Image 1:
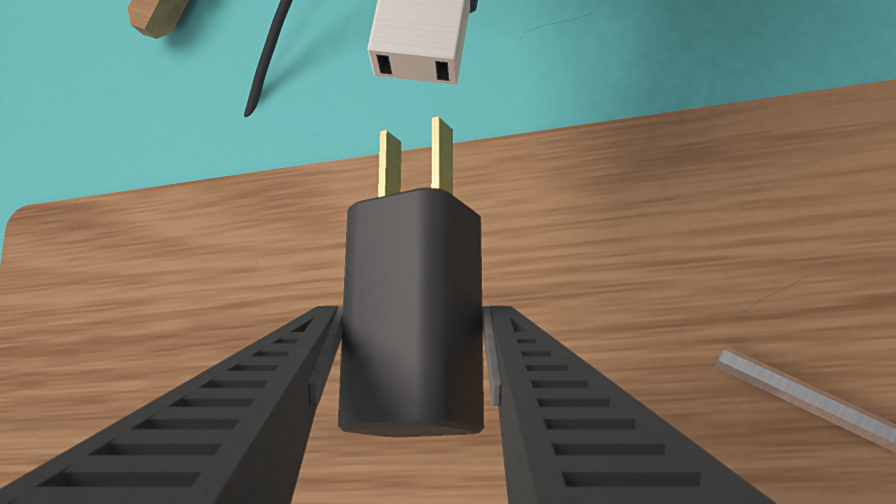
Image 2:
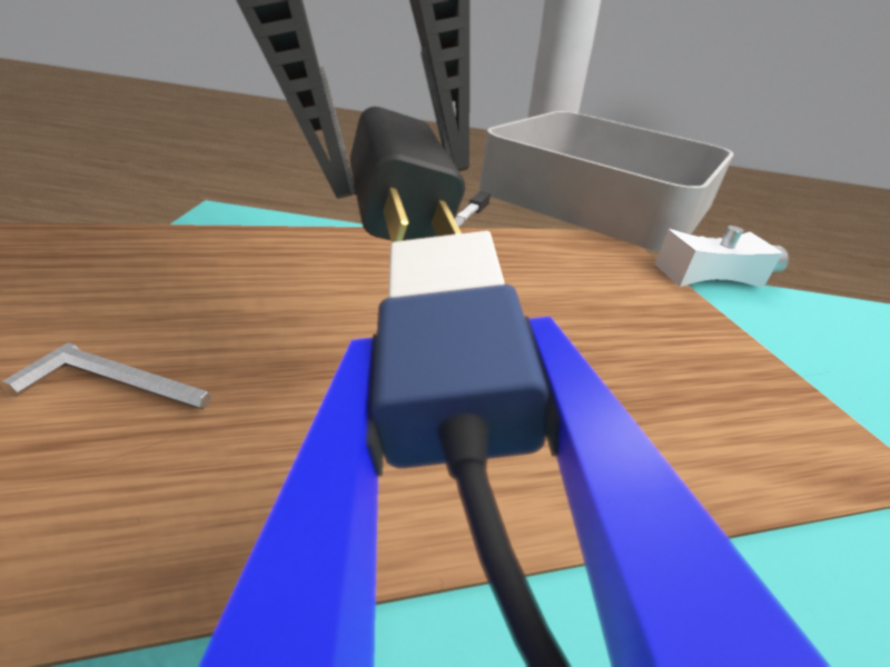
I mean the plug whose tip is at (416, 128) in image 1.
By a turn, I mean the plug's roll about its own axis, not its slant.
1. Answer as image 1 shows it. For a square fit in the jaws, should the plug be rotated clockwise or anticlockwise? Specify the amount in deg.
clockwise, 28.0°

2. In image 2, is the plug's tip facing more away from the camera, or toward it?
toward

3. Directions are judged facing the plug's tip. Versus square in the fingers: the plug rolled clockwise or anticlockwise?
clockwise
